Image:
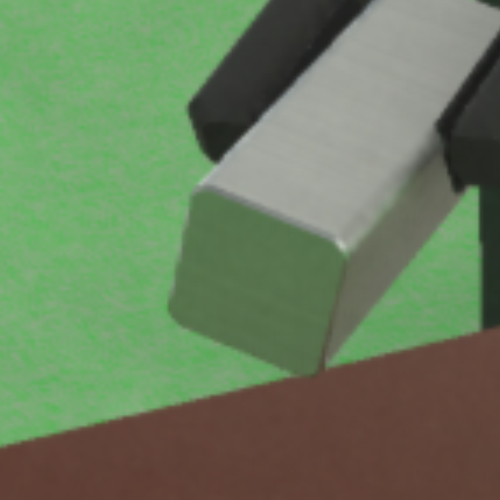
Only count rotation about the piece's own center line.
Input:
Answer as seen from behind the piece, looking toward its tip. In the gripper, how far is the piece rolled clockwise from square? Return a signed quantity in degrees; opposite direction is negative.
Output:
-22
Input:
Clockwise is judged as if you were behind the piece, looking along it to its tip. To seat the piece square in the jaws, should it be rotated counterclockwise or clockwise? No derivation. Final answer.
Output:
Clockwise
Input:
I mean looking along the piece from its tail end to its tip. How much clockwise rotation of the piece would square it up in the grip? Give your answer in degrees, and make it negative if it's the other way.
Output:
+22
